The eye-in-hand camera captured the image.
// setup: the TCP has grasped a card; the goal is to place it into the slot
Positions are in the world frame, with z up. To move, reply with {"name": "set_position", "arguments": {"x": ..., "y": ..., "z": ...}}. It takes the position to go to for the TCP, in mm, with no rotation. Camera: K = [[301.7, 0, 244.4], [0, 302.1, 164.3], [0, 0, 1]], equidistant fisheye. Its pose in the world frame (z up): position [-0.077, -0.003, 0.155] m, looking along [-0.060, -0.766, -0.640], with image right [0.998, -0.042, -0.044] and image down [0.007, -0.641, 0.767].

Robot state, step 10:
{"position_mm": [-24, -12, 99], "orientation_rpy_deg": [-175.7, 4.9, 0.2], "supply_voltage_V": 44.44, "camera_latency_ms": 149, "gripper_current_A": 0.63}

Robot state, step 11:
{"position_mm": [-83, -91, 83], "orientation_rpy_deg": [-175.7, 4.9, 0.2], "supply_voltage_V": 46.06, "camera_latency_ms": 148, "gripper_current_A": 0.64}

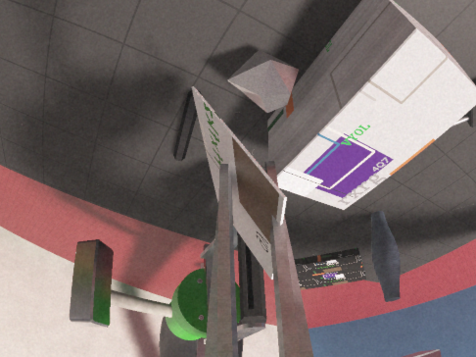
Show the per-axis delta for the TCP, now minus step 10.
[-59, -79, -16]
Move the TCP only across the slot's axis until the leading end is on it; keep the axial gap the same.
{"name": "set_position", "arguments": {"x": -81, "y": -92, "z": 90}}
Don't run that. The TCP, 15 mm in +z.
{"name": "set_position", "arguments": {"x": -83, "y": -91, "z": 98}}
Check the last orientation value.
[-175.7, 4.9, 0.2]
